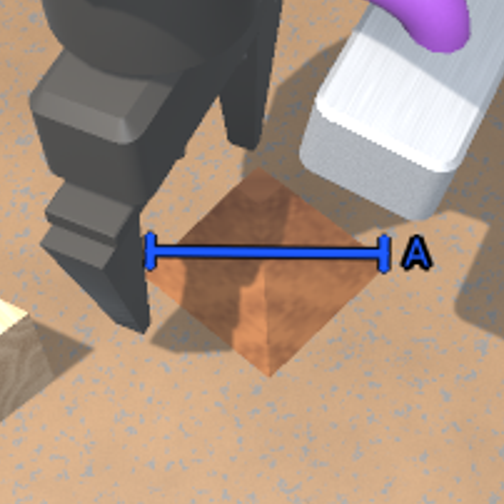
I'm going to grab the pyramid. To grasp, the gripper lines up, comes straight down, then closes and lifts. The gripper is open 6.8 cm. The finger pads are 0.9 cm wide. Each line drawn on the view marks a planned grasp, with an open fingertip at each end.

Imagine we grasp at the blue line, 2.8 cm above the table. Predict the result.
It slips out as the fingers close.
